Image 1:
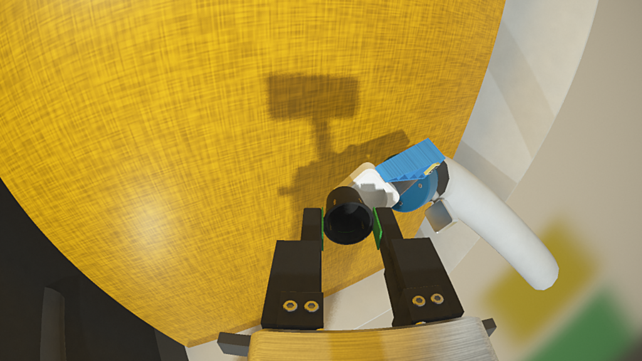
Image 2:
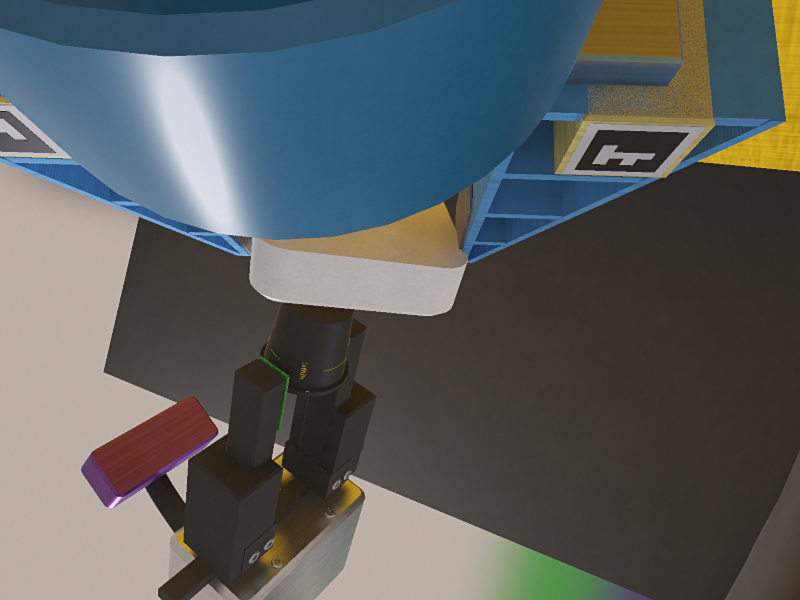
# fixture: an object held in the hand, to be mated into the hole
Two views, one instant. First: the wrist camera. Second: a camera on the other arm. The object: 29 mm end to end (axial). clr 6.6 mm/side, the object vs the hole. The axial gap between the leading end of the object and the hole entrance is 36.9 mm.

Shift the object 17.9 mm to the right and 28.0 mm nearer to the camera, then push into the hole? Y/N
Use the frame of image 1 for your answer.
No. That move goes the wrong way. Swing the object's tail end 3° to the left, pivoting on its leading end. Move the object 17.9 mm to the right and 28.0 mm further from the camera. Then push it straight in.
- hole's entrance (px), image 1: (366, 201)
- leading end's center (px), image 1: (343, 201)
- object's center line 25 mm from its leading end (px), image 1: (348, 221)
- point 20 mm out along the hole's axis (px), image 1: (370, 214)
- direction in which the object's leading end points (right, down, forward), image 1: [-0.04, -0.44, 0.90]
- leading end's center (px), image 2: (319, 302)
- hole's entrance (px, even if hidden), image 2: (343, 263)
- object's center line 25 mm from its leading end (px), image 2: (305, 357)
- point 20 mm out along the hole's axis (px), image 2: (331, 321)
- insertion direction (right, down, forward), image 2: [0.22, -0.81, -0.54]
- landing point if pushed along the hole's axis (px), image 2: (337, 206)
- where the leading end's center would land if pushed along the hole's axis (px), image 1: (340, 178)
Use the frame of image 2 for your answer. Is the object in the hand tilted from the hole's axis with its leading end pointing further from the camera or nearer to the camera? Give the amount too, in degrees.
further, 1°
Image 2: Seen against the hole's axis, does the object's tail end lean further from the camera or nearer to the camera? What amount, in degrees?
nearer, 1°
